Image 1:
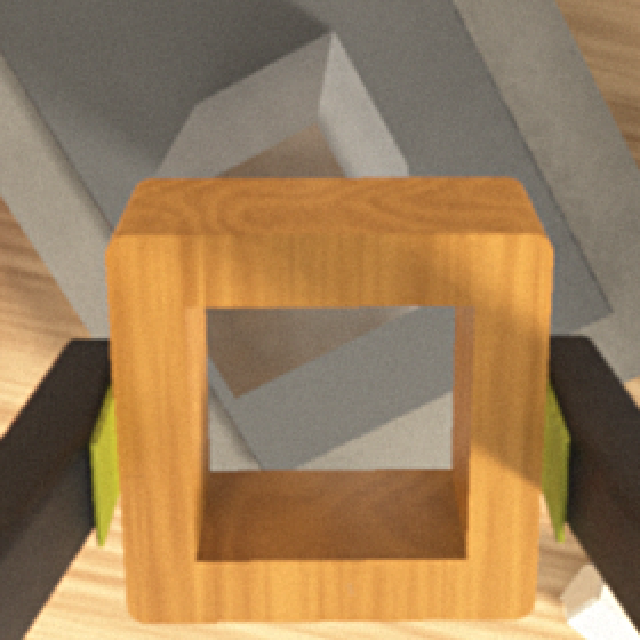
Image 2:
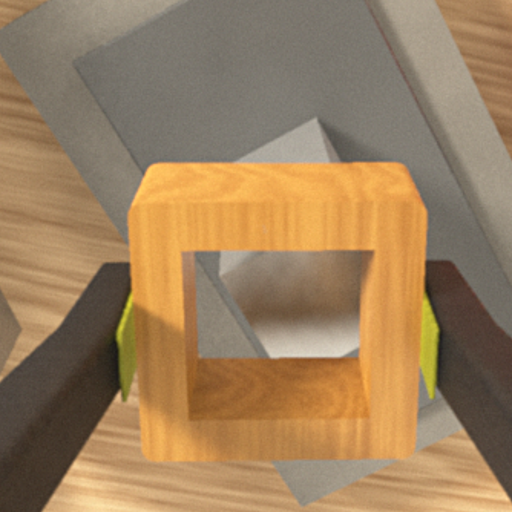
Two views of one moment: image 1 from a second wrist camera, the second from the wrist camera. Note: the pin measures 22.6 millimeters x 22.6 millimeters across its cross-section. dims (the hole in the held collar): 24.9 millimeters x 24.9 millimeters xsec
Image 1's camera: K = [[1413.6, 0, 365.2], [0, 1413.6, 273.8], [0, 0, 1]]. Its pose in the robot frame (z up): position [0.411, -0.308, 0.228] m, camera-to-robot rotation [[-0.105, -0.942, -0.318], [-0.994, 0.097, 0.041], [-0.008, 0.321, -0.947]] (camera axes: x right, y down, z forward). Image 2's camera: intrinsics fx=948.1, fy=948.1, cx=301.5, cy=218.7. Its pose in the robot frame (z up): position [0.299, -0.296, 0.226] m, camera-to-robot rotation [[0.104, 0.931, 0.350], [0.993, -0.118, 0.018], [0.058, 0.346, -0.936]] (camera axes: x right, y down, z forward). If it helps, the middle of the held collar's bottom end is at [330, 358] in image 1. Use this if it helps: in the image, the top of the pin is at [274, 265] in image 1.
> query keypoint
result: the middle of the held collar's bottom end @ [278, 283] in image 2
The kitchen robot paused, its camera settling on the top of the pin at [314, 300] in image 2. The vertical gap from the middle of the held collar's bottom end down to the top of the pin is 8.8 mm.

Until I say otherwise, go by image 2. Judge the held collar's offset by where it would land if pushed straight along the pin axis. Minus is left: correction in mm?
5 mm
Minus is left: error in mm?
-5 mm
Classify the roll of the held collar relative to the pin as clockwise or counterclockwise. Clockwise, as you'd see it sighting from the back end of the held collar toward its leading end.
Clockwise
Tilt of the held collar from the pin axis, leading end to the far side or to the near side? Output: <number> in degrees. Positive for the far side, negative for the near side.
1
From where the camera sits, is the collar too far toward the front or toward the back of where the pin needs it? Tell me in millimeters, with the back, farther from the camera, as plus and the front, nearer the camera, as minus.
-8 mm
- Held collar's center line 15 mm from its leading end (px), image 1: [330, 423]
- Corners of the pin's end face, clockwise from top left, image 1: [126, 223], [316, 122], [419, 306], [235, 399]
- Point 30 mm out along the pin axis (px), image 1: [250, 376]
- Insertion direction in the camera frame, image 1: [0.01, -0.32, 0.95]
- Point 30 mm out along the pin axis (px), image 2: [330, 396]
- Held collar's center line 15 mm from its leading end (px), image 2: [278, 327]
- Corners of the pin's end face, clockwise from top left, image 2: [219, 276], [344, 210], [407, 322], [287, 383]
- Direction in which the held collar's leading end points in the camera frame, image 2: [-0.03, -0.33, 0.94]
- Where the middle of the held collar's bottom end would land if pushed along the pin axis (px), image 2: [276, 261]
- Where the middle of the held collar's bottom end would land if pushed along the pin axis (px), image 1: [333, 327]
